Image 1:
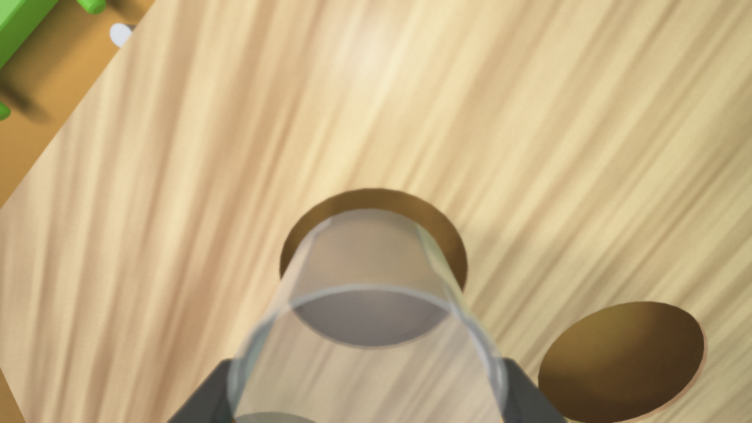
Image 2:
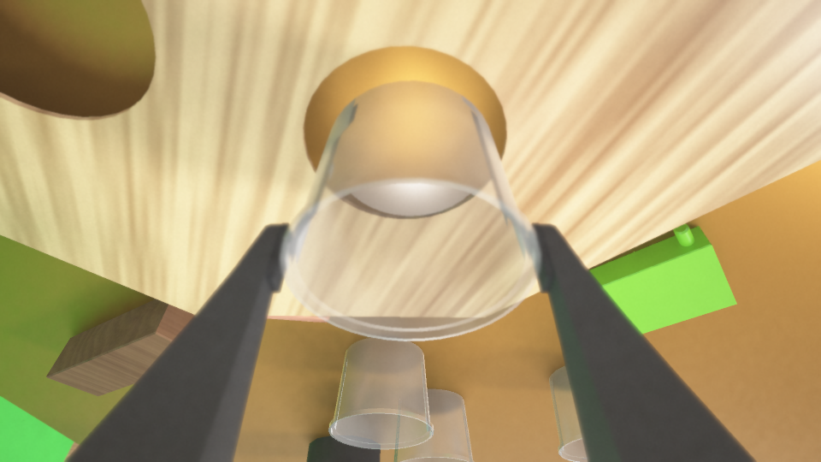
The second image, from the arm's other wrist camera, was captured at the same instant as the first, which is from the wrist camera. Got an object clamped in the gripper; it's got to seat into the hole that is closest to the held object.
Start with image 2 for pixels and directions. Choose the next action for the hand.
It's lined up and straight, so slide it straight in.
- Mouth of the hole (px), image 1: [373, 276]
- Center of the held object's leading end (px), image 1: [368, 280]
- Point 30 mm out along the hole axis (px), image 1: [375, 353]
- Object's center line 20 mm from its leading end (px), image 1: [368, 328]
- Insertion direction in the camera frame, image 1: [-0.01, -0.39, 0.92]
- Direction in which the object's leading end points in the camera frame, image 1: [-0.01, -0.39, 0.92]
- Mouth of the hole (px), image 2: [405, 147]
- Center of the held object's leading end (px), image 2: [410, 157]
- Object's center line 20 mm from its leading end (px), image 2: [410, 209]
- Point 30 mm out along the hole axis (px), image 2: [404, 227]
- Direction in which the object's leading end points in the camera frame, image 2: [0.00, -0.72, 0.69]
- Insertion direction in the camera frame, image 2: [0.00, -0.72, 0.69]
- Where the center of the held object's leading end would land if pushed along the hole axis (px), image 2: [410, 150]
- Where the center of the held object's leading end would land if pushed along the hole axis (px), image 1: [368, 273]
